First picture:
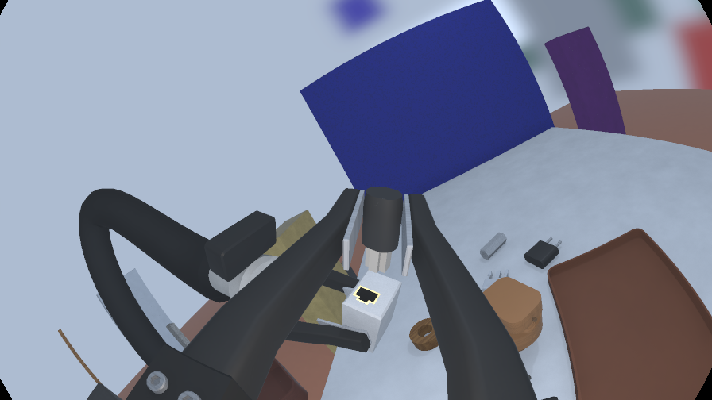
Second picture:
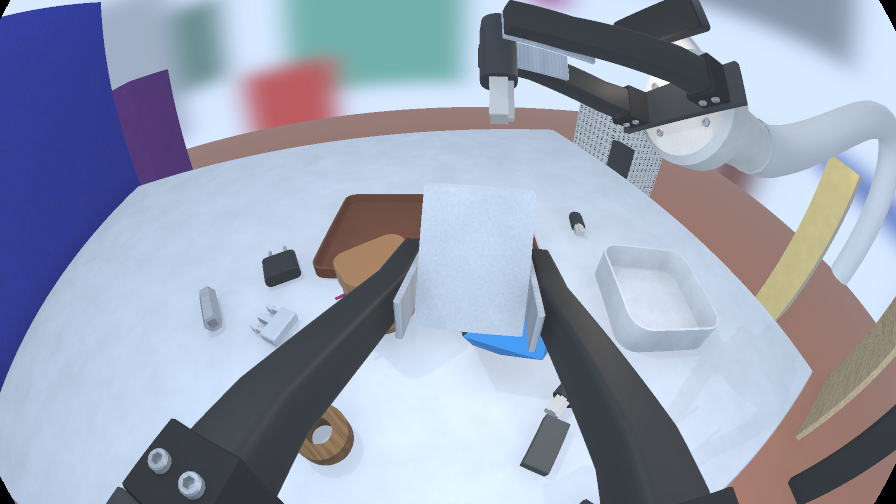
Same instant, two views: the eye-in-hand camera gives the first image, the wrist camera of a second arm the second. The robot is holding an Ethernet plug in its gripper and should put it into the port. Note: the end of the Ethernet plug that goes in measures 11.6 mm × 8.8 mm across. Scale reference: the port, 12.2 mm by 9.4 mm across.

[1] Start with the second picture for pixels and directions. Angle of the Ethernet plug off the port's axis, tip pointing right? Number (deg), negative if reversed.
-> 2
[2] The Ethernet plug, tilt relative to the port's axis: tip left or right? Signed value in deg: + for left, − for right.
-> -2
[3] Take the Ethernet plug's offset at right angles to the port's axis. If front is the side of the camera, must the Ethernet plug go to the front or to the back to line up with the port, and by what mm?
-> To the front, 4 mm.
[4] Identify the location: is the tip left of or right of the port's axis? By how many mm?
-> 0 mm
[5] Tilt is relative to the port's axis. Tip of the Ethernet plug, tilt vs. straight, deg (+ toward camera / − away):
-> -3°
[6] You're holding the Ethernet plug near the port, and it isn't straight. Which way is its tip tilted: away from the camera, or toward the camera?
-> away
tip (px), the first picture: (377, 266)
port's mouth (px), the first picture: (366, 294)
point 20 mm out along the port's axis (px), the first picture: (370, 272)
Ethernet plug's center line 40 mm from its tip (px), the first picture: (383, 198)
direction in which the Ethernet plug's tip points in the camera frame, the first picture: [-0.02, 0.91, 0.42]
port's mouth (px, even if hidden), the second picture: (493, 191)
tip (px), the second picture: (499, 119)
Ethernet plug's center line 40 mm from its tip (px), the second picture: (497, 29)
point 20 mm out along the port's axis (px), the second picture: (497, 134)
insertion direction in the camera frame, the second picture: [-0.08, 1.00, 0.05]
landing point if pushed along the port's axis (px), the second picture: (494, 192)
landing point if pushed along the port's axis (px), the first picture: (372, 297)
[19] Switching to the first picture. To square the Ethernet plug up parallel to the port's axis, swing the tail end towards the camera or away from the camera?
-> towards
